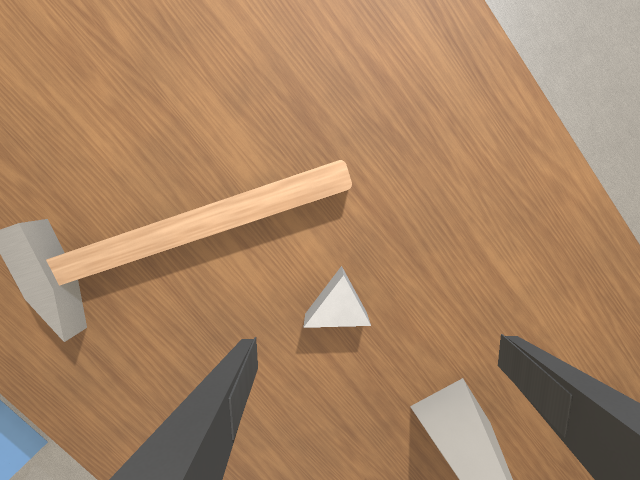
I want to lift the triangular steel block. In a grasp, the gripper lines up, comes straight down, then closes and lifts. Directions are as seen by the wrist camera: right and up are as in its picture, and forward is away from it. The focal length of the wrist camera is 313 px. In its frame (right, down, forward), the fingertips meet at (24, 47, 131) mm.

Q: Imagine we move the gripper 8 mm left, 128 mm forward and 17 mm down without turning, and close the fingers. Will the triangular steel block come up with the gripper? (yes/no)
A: yes

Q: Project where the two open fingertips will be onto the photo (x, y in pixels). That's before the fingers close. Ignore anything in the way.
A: (278, 317) and (400, 316)

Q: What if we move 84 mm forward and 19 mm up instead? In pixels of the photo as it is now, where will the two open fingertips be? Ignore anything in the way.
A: (281, 280) and (428, 278)

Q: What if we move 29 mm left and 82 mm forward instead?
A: (238, 309) and (387, 307)

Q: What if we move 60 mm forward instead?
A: (276, 317) and (442, 315)

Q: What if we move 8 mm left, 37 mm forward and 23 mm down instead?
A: (255, 371) and (444, 369)

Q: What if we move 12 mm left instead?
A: (228, 352) and (470, 350)

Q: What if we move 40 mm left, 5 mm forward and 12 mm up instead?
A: (167, 320) and (399, 317)

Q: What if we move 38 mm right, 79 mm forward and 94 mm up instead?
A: (337, 169) and (488, 167)
